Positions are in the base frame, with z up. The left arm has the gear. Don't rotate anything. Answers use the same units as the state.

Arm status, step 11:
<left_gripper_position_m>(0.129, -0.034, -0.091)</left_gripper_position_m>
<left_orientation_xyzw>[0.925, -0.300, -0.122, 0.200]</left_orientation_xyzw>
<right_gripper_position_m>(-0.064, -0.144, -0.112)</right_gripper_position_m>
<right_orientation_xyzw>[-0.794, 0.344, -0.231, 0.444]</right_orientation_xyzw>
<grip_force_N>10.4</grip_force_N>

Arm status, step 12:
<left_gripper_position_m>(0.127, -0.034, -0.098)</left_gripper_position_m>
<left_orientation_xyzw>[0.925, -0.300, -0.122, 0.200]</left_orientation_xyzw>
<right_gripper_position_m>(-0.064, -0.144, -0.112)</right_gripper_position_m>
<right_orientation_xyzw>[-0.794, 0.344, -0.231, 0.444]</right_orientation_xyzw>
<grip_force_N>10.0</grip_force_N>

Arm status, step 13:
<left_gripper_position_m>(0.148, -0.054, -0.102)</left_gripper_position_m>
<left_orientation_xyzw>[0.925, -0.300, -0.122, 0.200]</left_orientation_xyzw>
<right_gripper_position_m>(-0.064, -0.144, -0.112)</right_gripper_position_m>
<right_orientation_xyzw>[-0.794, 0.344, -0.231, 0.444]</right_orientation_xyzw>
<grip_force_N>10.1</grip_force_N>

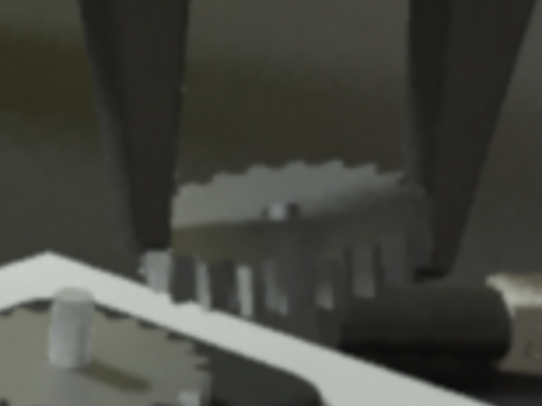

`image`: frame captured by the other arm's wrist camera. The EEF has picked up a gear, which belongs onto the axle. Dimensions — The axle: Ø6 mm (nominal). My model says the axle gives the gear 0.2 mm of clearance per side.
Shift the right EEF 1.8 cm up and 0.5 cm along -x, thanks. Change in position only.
(-0.005, 0.000, 0.018)
